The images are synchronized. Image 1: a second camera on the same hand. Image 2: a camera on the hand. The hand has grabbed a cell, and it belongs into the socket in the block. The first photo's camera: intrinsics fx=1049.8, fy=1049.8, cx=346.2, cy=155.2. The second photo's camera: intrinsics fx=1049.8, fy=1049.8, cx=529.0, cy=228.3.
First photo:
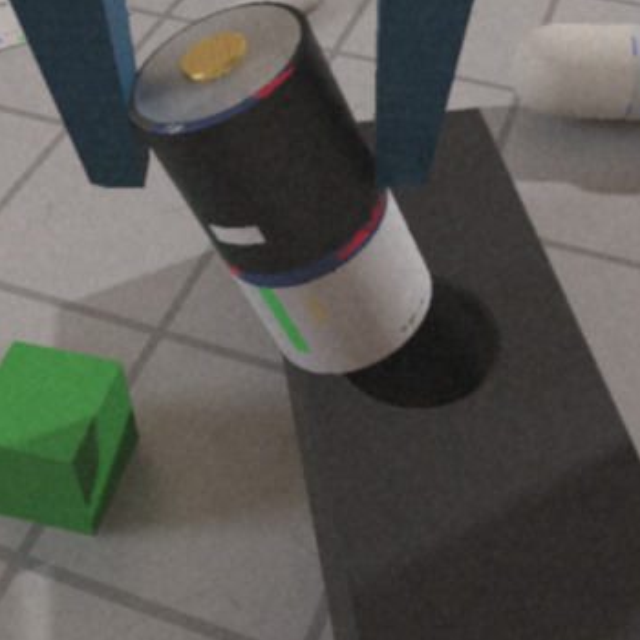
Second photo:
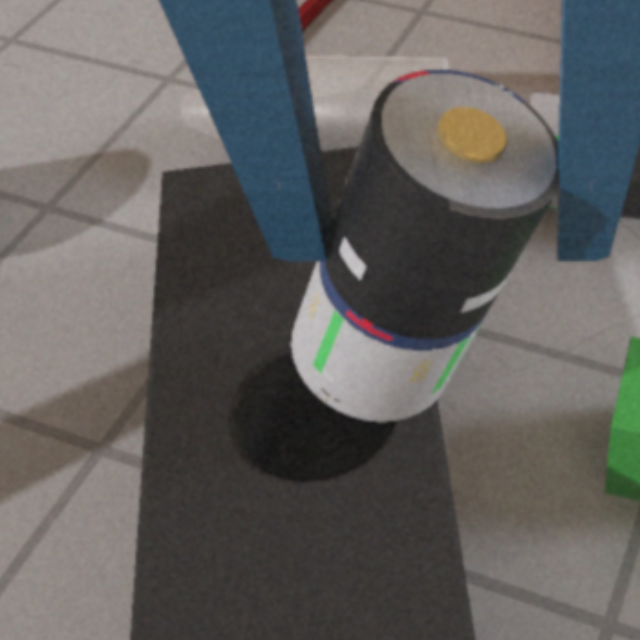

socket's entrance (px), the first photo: (414, 336)
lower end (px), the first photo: (352, 306)
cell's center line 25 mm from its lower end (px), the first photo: (291, 195)
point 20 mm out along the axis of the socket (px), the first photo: (419, 254)
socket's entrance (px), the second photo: (316, 406)
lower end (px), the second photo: (372, 351)
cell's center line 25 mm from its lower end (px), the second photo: (416, 256)
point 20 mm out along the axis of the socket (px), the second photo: (297, 332)
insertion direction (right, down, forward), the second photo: [0.00, 0.69, 0.73]
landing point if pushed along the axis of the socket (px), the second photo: (379, 391)
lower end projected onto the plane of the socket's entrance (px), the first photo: (352, 351)
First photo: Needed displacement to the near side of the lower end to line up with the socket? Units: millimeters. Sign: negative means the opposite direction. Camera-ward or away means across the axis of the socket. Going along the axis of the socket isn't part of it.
-3.6
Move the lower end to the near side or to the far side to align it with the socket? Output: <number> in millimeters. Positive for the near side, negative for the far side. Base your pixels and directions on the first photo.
-3.6
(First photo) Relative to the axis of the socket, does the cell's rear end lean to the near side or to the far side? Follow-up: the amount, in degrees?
far side, 0.2 degrees
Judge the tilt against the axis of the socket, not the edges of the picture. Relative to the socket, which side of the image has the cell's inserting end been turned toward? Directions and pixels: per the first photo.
Right
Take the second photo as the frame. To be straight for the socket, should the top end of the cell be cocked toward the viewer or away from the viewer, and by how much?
Away from the viewer, 7.6°
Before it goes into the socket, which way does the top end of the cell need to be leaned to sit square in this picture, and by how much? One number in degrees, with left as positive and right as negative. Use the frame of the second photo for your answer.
19.5°
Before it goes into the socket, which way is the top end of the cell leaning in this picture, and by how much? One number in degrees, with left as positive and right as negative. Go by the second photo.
-19.5°
